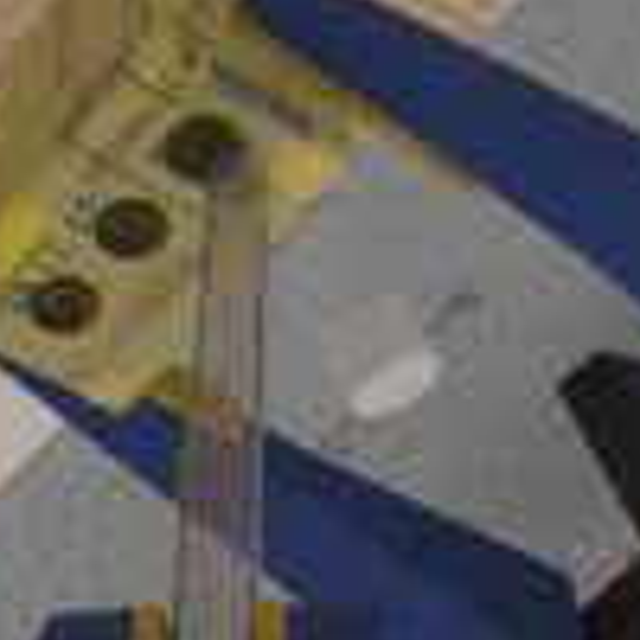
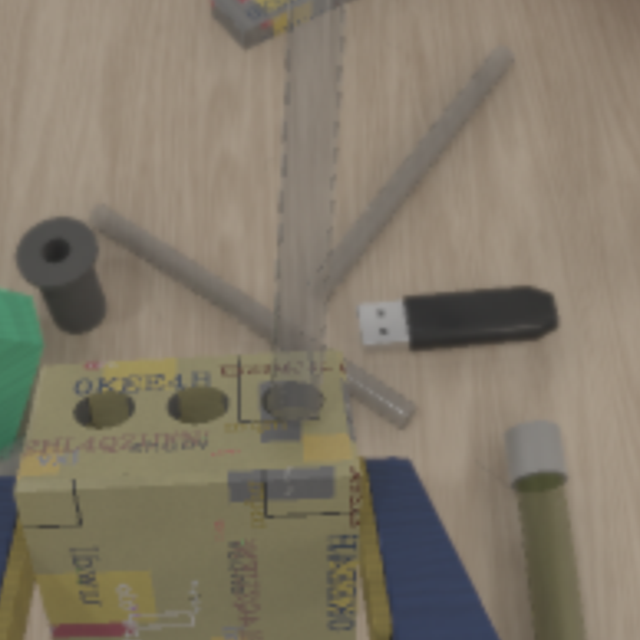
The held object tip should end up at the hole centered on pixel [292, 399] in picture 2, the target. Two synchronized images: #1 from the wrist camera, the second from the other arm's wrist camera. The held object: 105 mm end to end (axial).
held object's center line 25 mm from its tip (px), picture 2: [304, 242]
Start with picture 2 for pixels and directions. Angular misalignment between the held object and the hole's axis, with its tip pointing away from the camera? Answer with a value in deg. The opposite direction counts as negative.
-11
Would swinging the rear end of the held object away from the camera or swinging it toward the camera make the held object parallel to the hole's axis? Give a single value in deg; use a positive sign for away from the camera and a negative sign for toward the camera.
-11
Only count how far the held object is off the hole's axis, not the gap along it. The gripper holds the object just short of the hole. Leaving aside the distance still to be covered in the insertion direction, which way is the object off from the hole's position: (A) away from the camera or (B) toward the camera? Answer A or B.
B
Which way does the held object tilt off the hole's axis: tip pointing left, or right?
left
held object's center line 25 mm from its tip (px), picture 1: [233, 279]
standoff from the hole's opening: 2.1 mm
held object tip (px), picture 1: [239, 179]
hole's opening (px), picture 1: [202, 149]
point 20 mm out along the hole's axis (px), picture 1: [213, 254]
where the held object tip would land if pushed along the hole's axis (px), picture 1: [238, 169]
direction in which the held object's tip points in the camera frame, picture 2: [-0.03, 0.87, 0.50]
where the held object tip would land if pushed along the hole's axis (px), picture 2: [295, 421]
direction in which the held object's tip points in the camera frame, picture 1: [-0.01, -0.58, 0.81]
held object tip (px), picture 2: [294, 409]
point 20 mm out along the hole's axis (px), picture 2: [288, 283]
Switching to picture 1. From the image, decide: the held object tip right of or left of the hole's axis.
right
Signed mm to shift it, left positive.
3.9 mm
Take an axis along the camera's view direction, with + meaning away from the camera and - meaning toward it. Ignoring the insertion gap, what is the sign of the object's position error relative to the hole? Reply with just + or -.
+
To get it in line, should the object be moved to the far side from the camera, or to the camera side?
To the camera side, 3.4 mm.
